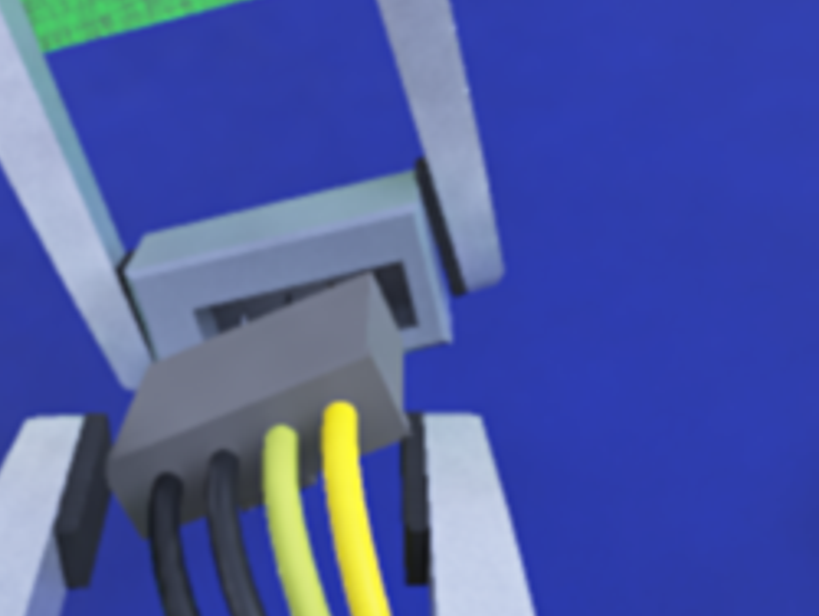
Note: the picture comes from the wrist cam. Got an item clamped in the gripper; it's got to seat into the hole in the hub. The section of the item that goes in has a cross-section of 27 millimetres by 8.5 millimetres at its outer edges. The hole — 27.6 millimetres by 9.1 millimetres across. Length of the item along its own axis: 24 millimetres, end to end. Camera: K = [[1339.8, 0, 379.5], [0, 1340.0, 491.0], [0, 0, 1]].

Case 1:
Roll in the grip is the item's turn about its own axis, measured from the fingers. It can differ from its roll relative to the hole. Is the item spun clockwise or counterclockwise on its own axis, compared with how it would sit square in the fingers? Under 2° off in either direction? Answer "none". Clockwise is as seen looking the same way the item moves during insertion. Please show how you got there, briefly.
Across its leading end, its midline runs from [166, 396] to [387, 304]
Square in the fingers, that would run from [152, 351] to [397, 351]
So it's rolled about 24° counterclockwise
Answer: counterclockwise
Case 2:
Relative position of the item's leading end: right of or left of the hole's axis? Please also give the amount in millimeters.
left, 2.8 mm
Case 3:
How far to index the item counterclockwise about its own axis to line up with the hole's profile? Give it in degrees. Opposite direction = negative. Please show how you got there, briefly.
Across its leading end, its midline runs from [166, 396] to [387, 304]
Matched to the hole, that would run from [158, 377] to [394, 324]
So it's rolled about 10° counterclockwise
Answer: -10
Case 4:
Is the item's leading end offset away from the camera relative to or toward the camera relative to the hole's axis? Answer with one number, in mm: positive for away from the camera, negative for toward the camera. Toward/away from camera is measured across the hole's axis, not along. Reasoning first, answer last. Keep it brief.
Leading end at [274, 351], hole at [305, 317]
Gap along the axis ≈ 23.8 mm
Pushed straight in, it lands at [290, 278]
Its miss has a component of 35.6 px toward the camera
Scale that way ≈ 7.45 px/mm
Offset = 35.6 / 7.45 = 4.8 mm
Answer: -4.8
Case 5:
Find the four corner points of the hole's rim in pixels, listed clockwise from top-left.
[192, 309], [402, 260], [419, 326], [213, 373]
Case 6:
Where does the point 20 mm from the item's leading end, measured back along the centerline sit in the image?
[257, 430]
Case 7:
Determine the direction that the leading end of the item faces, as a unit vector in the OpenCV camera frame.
[0.01, -0.48, 0.88]
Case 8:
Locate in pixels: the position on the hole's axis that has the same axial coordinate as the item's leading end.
[292, 395]
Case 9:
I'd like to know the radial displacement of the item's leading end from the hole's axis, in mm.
5.6 mm
